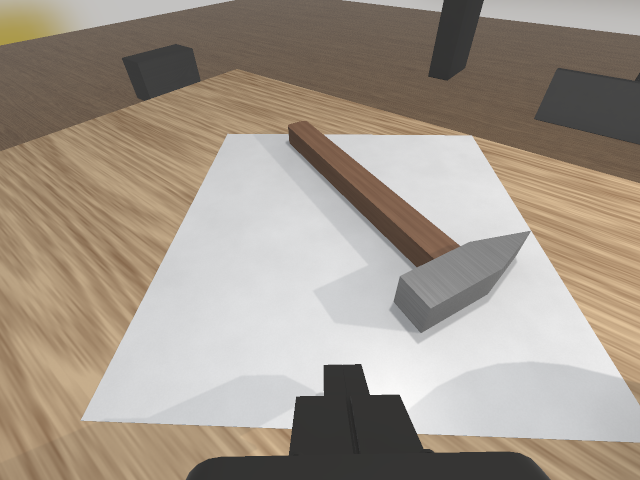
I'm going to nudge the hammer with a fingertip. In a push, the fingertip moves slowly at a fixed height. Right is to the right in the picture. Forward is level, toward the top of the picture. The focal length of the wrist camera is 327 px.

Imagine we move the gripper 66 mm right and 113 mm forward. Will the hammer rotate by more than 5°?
Yes

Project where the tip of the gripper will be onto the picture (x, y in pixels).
[424, 222]

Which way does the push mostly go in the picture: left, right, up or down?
up

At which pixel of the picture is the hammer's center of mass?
[441, 261]

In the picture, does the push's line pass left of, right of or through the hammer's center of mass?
Left of it
